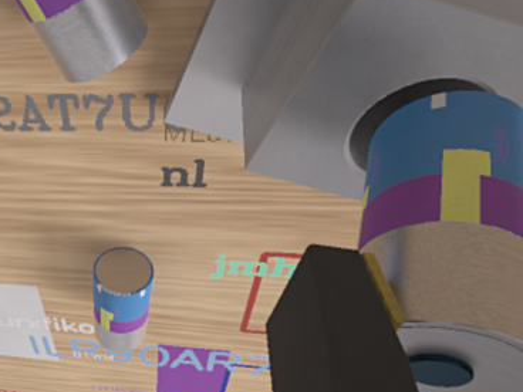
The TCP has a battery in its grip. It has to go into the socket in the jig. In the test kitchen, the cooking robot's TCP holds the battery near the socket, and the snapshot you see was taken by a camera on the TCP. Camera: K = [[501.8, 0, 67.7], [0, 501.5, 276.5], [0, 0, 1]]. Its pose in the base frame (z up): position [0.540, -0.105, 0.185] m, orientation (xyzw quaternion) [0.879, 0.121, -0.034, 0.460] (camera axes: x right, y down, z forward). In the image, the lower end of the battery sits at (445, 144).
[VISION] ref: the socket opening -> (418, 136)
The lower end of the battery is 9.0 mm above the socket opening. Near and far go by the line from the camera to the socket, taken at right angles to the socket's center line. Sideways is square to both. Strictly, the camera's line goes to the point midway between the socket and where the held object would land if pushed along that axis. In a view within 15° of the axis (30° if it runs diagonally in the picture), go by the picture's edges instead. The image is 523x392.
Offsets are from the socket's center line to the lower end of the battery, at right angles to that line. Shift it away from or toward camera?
Away

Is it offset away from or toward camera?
Toward

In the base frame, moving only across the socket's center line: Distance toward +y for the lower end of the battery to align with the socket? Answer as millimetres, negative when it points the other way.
-5

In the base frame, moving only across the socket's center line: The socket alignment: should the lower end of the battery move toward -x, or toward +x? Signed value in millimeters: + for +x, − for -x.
0

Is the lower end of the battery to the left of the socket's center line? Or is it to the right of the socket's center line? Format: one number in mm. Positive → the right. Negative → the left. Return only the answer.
4

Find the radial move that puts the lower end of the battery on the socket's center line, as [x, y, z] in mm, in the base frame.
[0.5, -5.0, 0.0]

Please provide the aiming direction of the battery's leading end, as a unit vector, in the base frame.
[0.18, 0.14, -0.97]
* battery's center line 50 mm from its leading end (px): (436, 367)
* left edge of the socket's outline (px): (352, 161)
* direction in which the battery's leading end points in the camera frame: [0.37, -0.81, 0.46]
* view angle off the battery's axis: 42 degrees
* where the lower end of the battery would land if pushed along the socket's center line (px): (434, 117)
